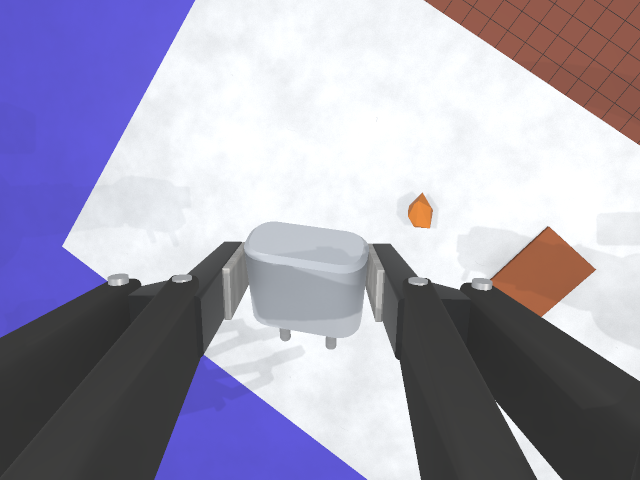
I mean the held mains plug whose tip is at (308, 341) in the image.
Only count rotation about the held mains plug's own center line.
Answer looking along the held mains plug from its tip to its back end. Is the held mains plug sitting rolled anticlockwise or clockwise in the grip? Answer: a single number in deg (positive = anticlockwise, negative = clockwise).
+12
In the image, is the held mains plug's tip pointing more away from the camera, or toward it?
away
